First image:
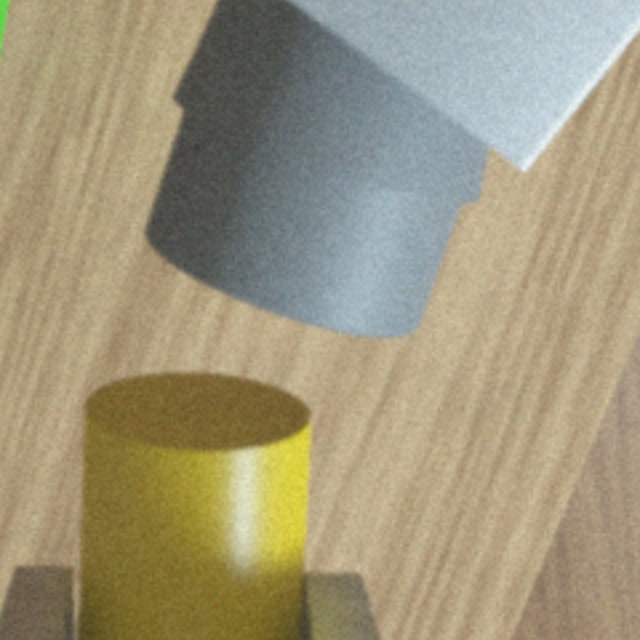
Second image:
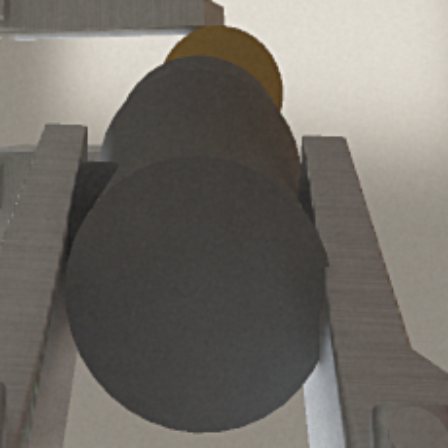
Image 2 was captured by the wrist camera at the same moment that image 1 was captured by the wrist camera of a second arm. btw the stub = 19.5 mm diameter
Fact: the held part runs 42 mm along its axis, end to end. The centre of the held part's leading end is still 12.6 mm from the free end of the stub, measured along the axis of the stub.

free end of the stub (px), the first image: (197, 408)
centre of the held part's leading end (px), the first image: (279, 277)
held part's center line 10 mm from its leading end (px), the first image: (317, 163)
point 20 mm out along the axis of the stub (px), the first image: (206, 179)
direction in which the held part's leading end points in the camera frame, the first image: [-0.30, 0.95, 0.10]
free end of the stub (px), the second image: (220, 90)
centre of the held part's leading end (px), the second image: (199, 140)
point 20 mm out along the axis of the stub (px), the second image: (224, 93)
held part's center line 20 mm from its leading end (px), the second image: (199, 199)
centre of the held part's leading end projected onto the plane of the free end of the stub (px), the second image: (199, 134)
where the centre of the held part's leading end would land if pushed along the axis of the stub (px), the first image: (273, 426)
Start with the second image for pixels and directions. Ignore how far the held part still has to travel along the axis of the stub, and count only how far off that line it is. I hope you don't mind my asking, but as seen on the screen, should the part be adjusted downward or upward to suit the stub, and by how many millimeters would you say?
Upward, 6.4 mm
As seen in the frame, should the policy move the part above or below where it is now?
Above
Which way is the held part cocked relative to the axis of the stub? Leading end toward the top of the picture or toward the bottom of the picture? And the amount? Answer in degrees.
up, 16°
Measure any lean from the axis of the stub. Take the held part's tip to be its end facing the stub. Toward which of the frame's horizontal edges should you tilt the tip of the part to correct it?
Toward the bottom edge
